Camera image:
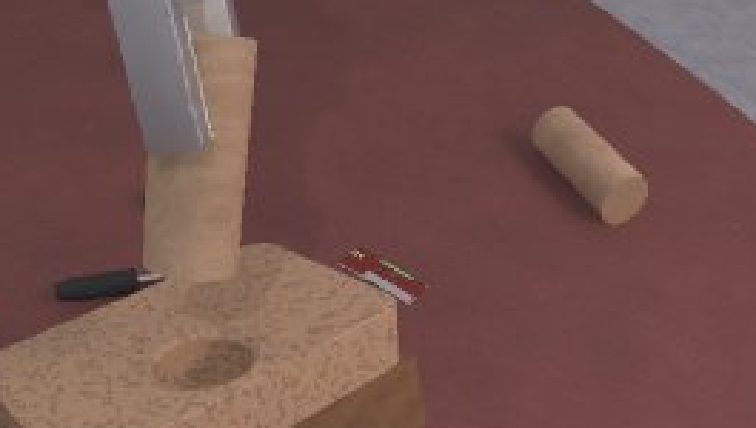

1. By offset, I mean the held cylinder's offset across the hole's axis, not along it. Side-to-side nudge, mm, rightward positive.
-1.7 mm
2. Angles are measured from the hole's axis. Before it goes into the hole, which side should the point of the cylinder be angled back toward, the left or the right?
It should be angled back toward the right.
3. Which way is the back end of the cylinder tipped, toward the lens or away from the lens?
Away from the lens
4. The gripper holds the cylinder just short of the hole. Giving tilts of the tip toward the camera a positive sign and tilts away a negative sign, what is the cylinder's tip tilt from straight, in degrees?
+5°
